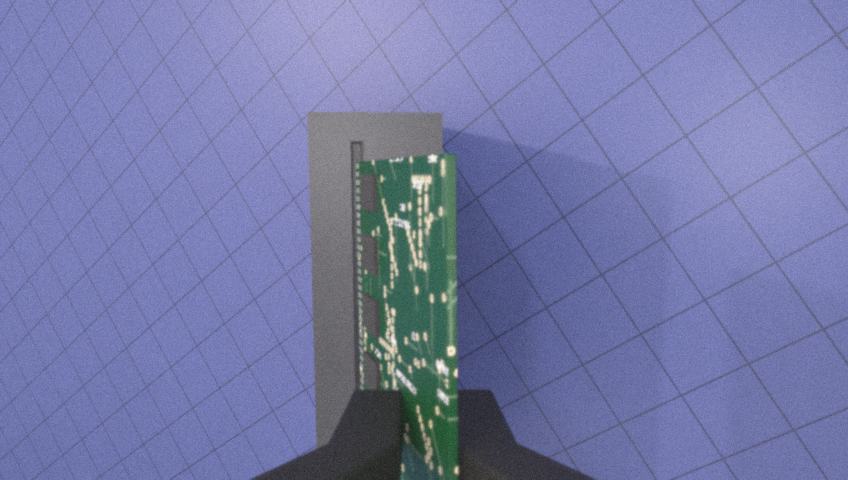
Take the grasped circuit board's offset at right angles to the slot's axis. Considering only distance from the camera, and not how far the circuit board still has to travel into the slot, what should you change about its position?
Move it closer to the camera
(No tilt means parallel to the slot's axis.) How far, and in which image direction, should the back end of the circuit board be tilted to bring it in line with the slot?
10° to the left
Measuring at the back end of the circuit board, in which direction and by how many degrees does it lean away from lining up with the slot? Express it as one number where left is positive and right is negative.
-10°
